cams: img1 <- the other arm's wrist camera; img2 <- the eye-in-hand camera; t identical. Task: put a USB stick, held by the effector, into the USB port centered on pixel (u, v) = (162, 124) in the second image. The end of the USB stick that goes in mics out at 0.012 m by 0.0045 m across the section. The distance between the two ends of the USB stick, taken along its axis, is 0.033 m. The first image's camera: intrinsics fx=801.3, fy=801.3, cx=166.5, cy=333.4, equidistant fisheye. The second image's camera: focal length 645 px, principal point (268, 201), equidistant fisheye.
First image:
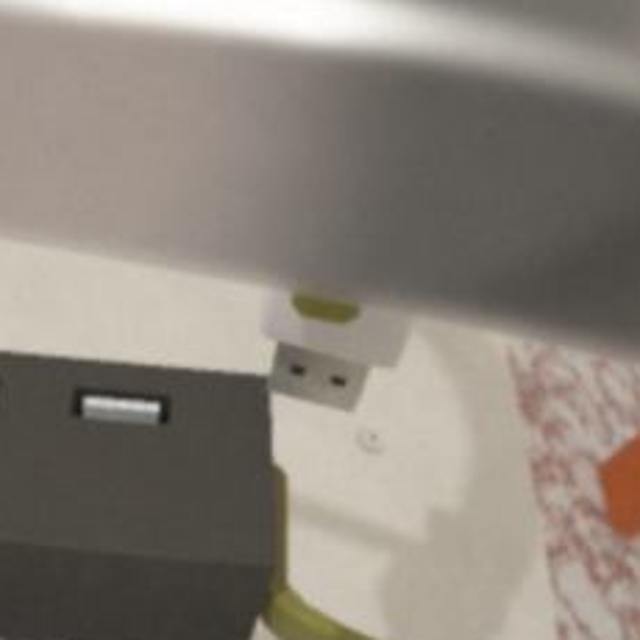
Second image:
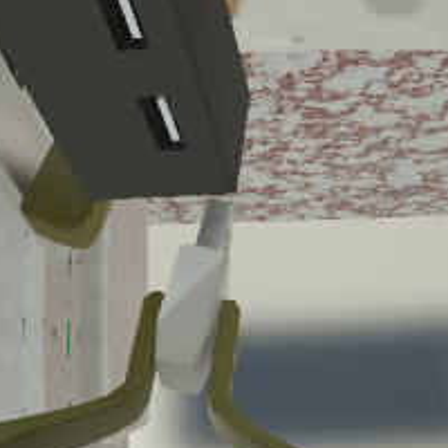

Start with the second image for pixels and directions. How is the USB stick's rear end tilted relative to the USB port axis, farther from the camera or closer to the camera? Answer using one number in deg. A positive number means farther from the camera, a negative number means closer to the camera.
2
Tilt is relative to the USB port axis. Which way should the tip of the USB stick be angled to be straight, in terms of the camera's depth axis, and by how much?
Away from the camera, 2°
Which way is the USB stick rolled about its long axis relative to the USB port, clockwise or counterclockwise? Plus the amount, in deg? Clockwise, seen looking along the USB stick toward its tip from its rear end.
13° clockwise
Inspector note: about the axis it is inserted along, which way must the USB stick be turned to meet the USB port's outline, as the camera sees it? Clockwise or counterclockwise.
counterclockwise
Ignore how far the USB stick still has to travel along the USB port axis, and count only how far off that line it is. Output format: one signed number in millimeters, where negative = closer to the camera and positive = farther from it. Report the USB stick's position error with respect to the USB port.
21.2
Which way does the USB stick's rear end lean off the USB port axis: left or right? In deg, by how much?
5° left
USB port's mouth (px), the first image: (121, 405)
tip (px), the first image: (312, 390)
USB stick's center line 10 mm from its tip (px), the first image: (328, 340)
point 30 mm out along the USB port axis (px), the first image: (128, 205)
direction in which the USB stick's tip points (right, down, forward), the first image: [-0.06, 0.67, 0.74]
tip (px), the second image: (220, 218)
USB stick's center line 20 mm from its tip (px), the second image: (195, 309)
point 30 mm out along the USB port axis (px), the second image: (123, 278)
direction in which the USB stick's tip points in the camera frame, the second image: [0.18, -0.78, 0.60]
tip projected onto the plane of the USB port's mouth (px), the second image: (221, 213)
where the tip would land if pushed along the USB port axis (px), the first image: (310, 396)
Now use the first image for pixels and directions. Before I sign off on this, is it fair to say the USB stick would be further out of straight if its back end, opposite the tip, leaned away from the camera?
No
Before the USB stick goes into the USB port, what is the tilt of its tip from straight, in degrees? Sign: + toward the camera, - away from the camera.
-6°
